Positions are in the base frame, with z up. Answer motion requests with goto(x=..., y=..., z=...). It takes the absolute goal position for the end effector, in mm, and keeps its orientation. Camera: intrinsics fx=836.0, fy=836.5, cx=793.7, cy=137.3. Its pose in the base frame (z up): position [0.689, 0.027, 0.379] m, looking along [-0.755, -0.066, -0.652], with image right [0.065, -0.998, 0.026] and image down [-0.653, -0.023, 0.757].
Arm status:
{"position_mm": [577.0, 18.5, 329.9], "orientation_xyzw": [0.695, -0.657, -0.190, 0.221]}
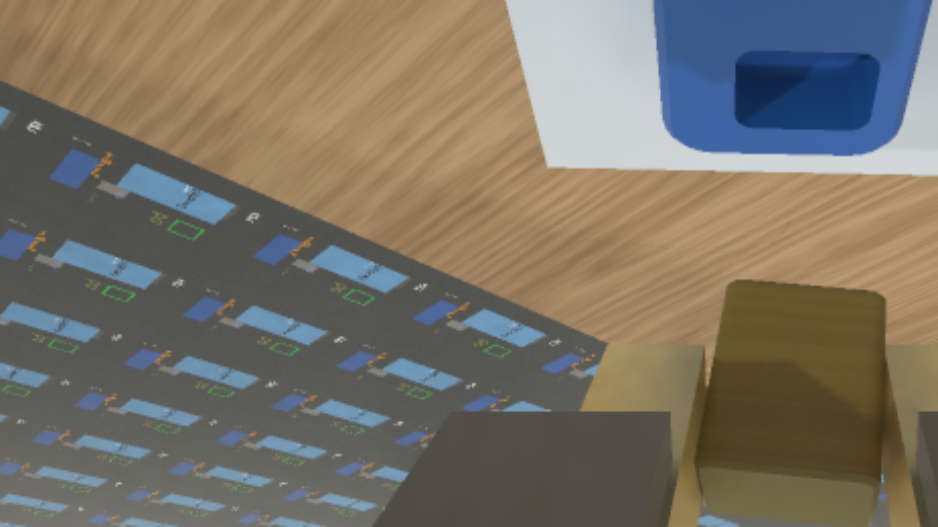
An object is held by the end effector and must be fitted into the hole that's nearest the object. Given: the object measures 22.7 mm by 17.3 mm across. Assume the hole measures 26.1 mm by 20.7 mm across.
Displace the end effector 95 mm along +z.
goto(x=577.0, y=18.5, z=424.9)

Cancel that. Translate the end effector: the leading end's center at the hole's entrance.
goto(x=575.3, y=16.8, z=283.2)
